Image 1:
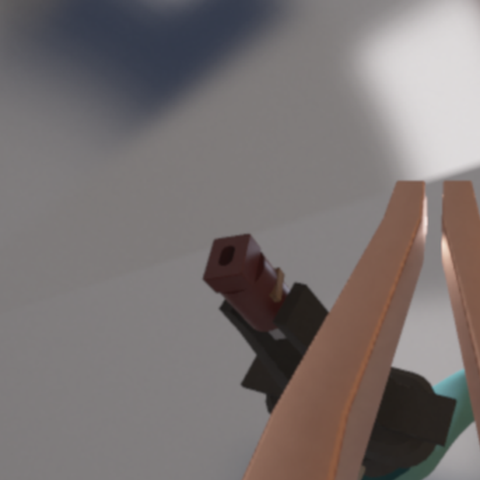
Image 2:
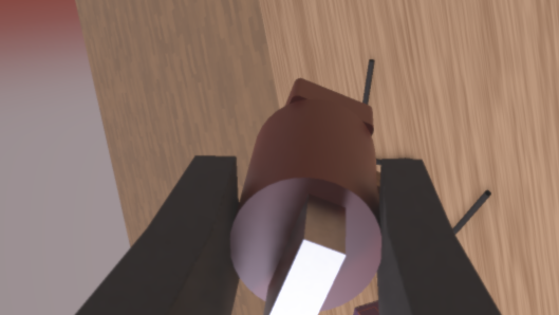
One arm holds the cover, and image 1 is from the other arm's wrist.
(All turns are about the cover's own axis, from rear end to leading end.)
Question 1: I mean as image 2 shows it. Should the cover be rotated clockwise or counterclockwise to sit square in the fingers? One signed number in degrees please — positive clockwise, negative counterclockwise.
-22
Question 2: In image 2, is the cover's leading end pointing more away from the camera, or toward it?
away
